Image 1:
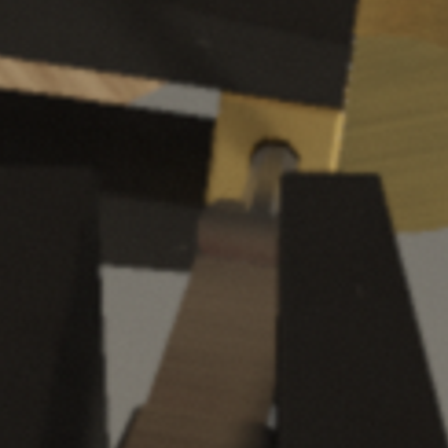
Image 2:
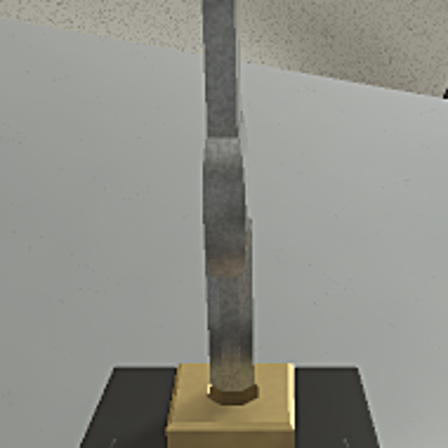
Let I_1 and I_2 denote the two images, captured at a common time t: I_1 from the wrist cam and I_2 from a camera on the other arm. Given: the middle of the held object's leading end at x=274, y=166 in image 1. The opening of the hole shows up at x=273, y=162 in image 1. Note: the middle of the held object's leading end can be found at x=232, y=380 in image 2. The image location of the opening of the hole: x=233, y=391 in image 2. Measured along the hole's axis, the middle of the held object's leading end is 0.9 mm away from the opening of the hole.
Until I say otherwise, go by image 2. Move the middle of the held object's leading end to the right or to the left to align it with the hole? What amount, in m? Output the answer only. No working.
0.0000 m
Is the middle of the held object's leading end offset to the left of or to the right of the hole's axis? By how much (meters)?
0.0000 m
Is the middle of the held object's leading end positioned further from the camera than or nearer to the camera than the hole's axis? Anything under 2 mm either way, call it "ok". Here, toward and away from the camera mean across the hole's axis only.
ok
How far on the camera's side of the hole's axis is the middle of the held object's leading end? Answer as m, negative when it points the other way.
-0.0002
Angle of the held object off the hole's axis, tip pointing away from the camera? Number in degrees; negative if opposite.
0
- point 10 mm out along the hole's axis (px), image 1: x=260, y=208
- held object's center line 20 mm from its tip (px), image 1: x=247, y=269
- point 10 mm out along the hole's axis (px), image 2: x=229, y=280
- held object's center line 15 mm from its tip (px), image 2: x=227, y=207
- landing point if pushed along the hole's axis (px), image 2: x=233, y=390
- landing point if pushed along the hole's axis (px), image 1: x=275, y=162
